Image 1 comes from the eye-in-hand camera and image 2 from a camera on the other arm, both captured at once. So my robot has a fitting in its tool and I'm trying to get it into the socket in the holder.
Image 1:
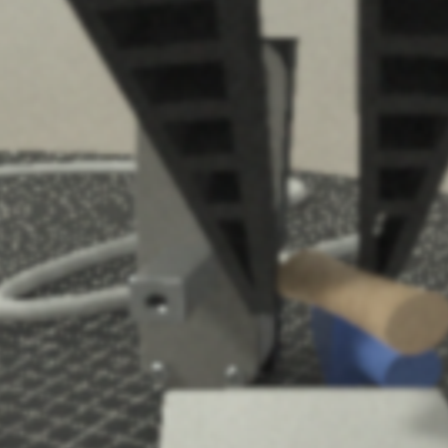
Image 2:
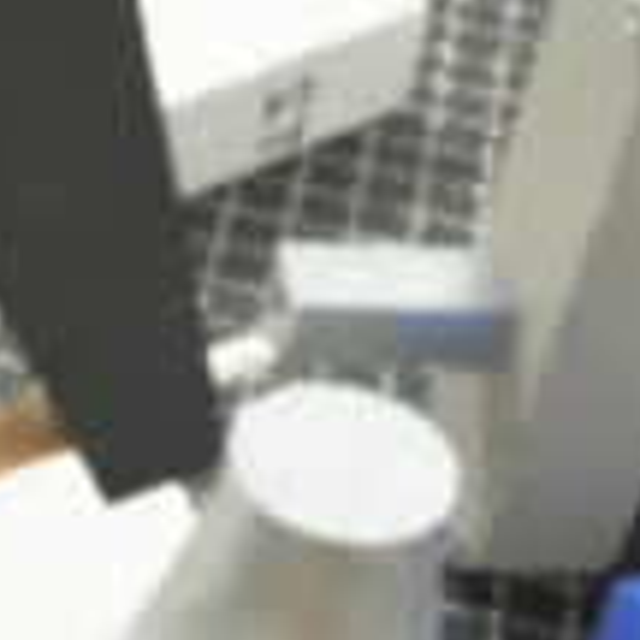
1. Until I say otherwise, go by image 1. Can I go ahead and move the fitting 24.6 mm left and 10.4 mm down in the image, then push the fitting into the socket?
No. Swing the fitting's rear end 34 degrees left and 4 degrees down in the image, pivoting on its tip. Twist it 21 degrees clockwise, as seen from its rear end. Then make that move, and guide it straight in.
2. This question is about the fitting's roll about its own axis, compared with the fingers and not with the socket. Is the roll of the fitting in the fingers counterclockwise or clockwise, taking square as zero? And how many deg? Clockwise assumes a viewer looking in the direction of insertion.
Unclear from this view: somewhere between 2 degrees counterclockwise and 38 degrees counterclockwise. A closer look or another angle would help.
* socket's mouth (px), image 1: x=155, y=302
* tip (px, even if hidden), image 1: x=268, y=259
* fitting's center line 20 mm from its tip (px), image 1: x=317, y=279
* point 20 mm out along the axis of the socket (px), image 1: x=119, y=338
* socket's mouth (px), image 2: x=277, y=303
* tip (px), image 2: x=260, y=352
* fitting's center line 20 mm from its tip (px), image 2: x=113, y=402
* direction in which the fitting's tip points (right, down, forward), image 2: [0.78, -0.30, 0.54]
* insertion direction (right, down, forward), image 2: [0.99, 0.02, 0.10]
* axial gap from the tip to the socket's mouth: 8.0 mm
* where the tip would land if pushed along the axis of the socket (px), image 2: x=336, y=355
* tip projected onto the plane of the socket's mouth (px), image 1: x=277, y=248
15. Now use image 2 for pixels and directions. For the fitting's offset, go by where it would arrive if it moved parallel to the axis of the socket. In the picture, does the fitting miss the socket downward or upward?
It misses downward in the picture.
